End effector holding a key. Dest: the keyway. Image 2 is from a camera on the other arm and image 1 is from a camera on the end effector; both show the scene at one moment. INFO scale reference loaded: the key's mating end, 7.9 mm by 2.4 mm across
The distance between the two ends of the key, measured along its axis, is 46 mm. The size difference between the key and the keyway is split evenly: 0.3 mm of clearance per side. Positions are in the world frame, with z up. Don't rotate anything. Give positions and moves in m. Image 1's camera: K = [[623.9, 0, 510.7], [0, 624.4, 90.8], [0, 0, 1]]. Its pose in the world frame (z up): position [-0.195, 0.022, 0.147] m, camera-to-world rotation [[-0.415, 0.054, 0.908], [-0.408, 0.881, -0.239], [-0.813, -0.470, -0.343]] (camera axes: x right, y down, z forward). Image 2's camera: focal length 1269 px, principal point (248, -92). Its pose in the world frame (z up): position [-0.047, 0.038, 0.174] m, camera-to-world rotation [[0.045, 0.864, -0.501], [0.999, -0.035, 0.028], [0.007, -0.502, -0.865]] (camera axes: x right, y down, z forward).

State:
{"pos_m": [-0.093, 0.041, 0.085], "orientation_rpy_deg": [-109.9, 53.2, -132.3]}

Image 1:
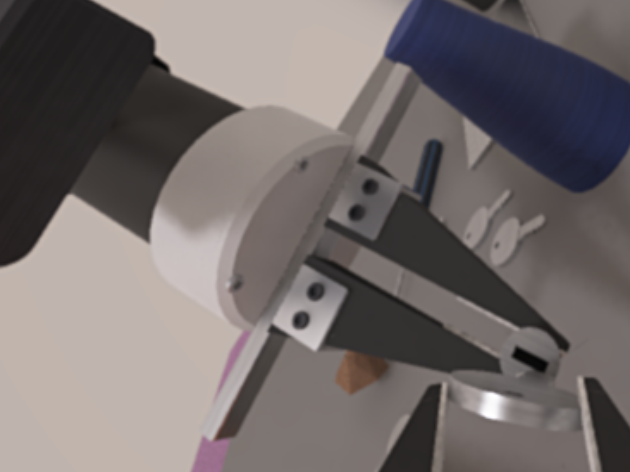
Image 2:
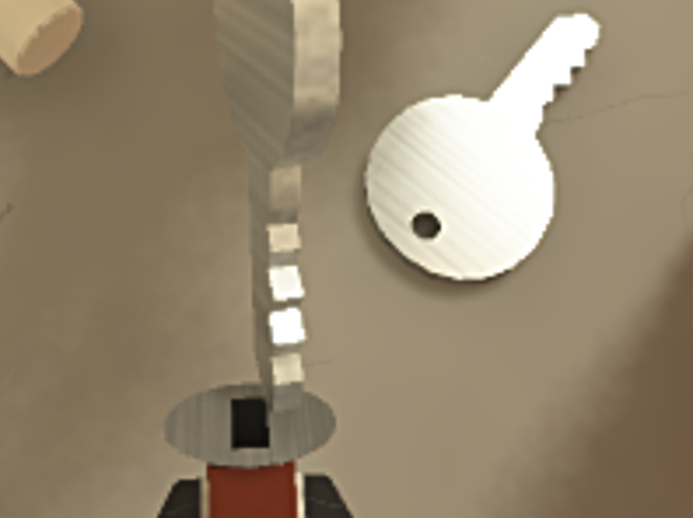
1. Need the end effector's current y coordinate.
0.041
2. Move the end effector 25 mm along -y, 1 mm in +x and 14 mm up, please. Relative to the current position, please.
[0.001, -0.025, 0.014]
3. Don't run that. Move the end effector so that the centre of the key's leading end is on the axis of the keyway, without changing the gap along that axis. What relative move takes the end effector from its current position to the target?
[0.002, -0.003, 0.002]
